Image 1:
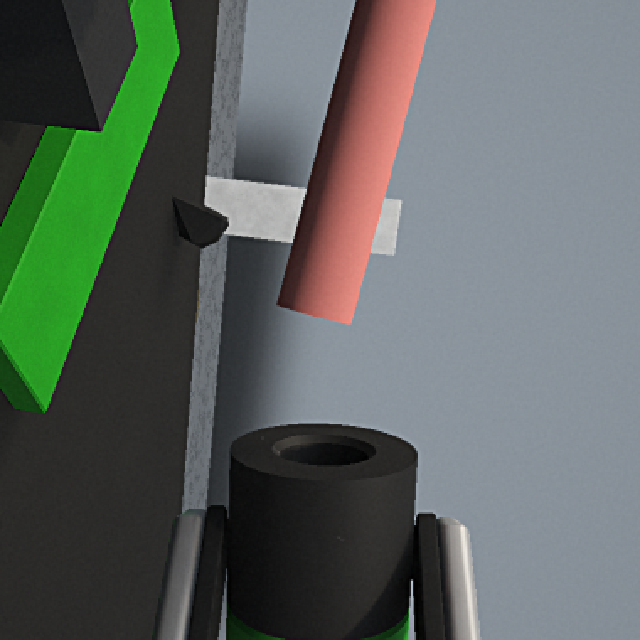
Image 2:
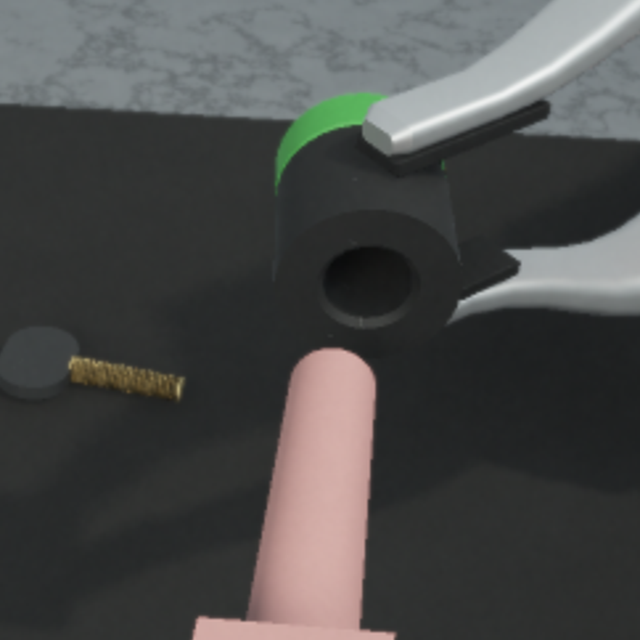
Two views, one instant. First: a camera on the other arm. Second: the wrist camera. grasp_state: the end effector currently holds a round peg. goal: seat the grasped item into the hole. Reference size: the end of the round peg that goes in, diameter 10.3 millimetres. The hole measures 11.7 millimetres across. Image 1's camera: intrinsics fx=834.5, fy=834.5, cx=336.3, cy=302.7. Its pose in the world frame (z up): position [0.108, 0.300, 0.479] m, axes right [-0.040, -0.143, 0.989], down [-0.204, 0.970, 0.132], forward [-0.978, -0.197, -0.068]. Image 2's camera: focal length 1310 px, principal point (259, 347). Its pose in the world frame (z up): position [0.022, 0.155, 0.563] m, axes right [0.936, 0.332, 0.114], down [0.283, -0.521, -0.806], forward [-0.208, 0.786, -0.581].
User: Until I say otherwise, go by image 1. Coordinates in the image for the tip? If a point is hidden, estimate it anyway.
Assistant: (313, 314)
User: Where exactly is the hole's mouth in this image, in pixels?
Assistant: (324, 449)
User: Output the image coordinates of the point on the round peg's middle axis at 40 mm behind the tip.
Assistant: (390, 22)
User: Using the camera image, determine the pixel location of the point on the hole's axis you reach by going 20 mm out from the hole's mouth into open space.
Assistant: (329, 296)
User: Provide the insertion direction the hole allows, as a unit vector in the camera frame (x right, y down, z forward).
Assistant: [-0.04, 0.99, 0.13]
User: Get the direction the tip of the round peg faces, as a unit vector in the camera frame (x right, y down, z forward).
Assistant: [-0.25, 0.97, 0.02]
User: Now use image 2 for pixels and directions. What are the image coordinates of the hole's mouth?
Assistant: (368, 287)
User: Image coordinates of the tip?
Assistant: (332, 386)
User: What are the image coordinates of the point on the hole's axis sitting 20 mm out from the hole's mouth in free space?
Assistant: (375, 392)
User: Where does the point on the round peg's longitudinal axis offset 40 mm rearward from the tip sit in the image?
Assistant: (306, 595)
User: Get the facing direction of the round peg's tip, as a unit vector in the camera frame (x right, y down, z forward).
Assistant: [0.11, -0.46, 0.88]
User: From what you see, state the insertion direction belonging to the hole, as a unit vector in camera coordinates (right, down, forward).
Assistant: [0.02, -0.65, 0.76]
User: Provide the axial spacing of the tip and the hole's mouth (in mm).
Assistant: 17 mm
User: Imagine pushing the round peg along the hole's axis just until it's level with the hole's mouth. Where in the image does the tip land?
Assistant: (329, 298)
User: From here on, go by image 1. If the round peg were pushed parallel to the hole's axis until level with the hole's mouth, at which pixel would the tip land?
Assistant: (309, 437)
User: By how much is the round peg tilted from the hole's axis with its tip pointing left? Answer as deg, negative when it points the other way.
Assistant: 13
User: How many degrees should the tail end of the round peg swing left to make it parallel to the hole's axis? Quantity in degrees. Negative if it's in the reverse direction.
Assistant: 13
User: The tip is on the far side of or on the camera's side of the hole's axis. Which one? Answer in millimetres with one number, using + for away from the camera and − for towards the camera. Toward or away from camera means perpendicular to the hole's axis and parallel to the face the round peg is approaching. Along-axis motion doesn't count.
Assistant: 5
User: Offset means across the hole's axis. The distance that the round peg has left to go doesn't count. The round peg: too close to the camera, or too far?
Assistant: Too far
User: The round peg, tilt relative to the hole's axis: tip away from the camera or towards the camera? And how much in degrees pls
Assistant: Towards, 6°
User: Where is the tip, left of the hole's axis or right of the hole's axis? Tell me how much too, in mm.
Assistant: Left, 2 mm
